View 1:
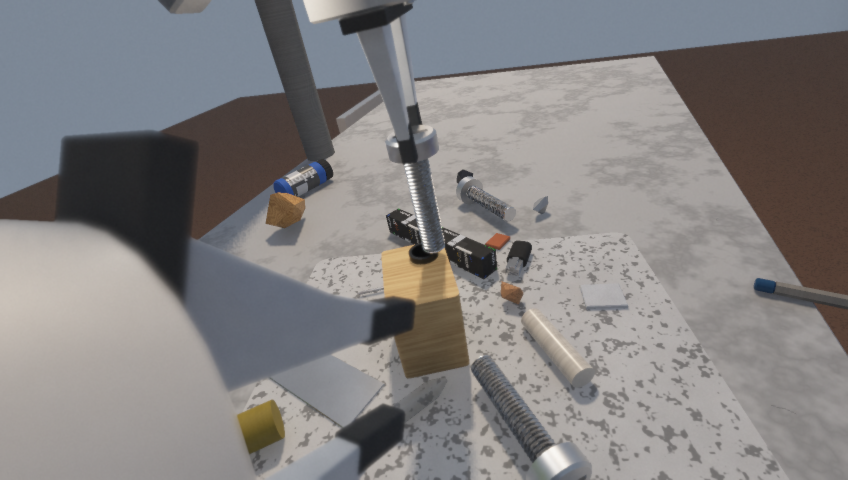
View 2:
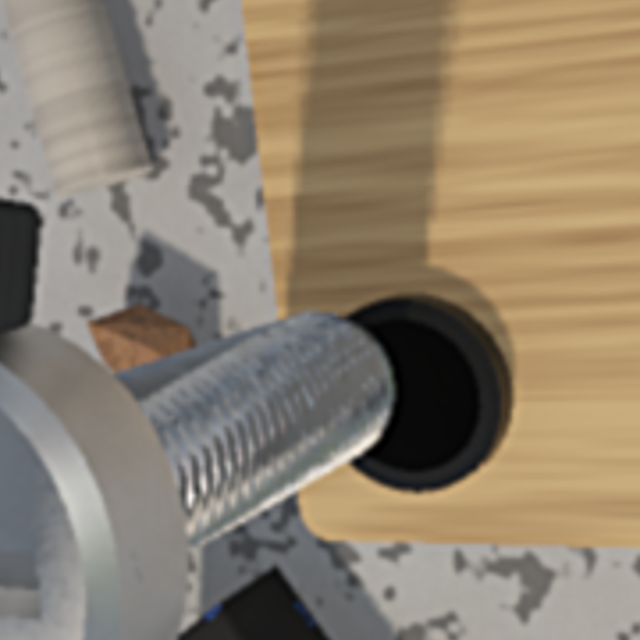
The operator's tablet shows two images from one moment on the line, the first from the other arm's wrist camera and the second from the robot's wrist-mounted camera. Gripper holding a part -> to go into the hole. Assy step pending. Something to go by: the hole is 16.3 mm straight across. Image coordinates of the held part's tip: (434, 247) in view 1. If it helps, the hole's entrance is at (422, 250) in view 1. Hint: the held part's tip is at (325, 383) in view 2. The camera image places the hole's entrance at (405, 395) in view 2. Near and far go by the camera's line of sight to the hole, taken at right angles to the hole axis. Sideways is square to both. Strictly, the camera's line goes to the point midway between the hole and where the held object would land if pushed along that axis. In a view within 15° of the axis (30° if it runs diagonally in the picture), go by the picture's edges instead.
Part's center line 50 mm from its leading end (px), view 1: (420, 182)
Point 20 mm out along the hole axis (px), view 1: (418, 226)
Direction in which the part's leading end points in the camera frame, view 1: [0.19, 0.82, 0.54]
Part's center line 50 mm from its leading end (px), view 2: (118, 476)
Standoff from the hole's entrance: 2 mm
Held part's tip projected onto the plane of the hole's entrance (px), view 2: (332, 380)
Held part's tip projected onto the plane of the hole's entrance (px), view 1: (434, 249)

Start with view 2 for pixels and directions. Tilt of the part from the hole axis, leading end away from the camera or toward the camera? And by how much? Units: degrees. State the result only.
Away, 2 degrees

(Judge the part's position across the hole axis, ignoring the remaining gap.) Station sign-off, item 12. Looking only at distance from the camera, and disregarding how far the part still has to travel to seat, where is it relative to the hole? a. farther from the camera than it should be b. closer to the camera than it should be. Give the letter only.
a

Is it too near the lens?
No

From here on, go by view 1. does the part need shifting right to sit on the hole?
no
